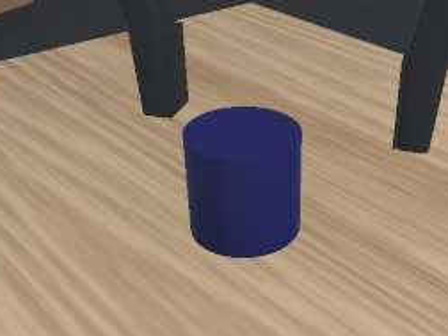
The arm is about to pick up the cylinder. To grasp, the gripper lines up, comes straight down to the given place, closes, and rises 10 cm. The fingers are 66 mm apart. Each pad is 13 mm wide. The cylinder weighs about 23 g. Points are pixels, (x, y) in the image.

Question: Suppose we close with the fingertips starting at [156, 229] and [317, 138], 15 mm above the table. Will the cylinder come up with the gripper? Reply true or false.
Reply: true
